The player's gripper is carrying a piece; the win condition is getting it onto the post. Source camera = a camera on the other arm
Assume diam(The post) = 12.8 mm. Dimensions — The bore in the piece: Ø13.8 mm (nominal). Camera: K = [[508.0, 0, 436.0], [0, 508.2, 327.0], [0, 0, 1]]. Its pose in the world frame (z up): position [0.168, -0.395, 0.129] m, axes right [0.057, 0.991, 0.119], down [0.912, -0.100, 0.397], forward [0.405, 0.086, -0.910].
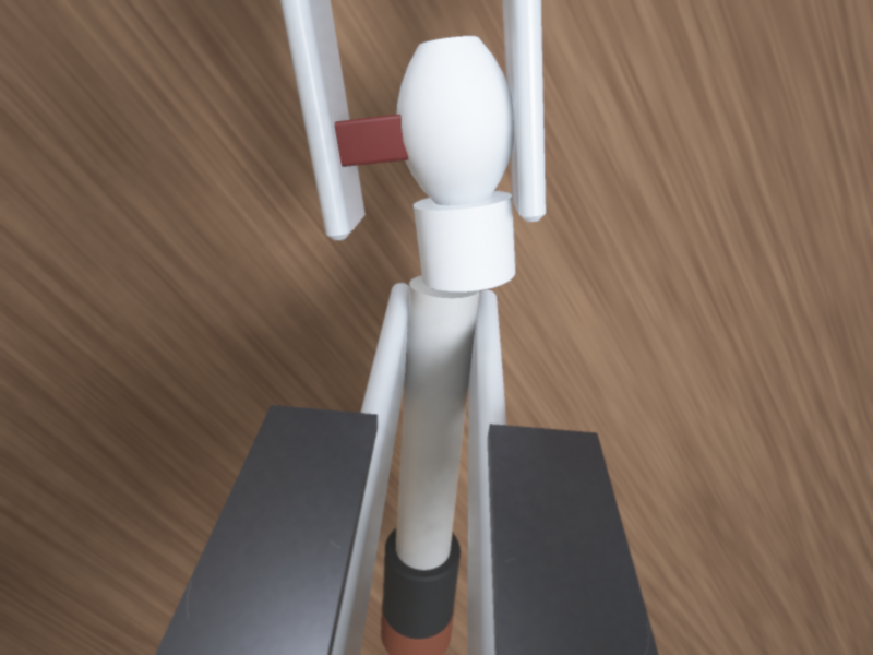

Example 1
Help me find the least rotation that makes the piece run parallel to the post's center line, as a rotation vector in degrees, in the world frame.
[0, 2, -10]
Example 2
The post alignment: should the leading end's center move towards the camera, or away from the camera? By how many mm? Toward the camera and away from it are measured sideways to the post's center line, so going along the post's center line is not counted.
Towards, 1.5 mm
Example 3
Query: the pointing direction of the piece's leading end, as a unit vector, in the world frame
[1.00, 0.05, 0.01]
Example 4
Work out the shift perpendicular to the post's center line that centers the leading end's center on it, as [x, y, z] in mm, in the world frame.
[-0.5, -4.4, 0.7]
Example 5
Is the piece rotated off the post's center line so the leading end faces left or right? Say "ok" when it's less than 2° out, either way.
Right
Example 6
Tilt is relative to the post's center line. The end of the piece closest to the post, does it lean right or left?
It leans right.
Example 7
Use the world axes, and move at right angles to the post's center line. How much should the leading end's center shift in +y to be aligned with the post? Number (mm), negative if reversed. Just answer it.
-4.4
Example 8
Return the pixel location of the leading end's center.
(468, 276)
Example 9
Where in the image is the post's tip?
(444, 285)
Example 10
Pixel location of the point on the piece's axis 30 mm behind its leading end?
(453, 98)
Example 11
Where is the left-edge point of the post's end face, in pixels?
(410, 282)
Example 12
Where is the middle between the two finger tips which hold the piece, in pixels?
(436, 220)
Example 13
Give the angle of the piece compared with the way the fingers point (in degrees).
0°
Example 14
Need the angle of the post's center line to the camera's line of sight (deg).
70°
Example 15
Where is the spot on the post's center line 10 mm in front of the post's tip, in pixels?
(449, 231)
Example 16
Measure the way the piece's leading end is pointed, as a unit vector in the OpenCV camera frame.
[0.11, 0.91, 0.40]
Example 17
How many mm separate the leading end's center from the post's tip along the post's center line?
1.6 mm
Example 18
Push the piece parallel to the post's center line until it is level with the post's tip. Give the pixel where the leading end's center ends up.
(467, 284)
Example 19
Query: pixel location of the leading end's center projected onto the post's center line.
(445, 277)
